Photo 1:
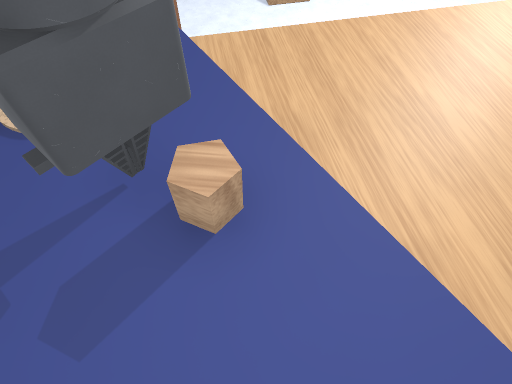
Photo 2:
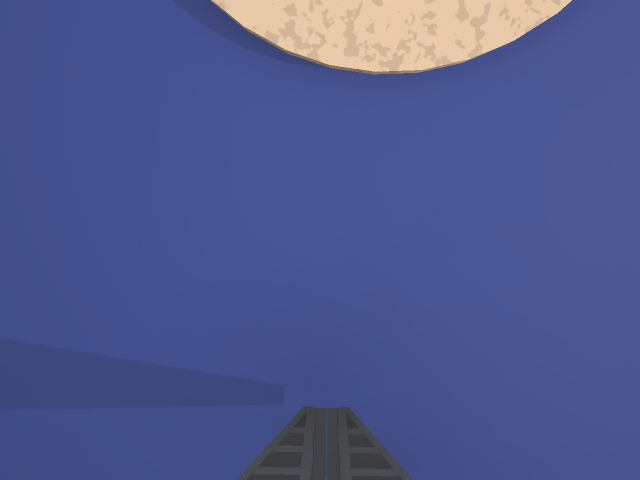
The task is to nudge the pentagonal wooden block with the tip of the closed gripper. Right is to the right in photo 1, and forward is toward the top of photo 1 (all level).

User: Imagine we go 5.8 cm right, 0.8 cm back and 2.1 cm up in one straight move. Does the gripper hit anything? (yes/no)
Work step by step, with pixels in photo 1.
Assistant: Path of the gripper's tip: (135, 171) to (214, 161)
Height above the table: 0.7 cm to 2.8 cm
After 3.5 cm, a finger hits the pentagonal wooden block at (176, 149).
Answer: yes
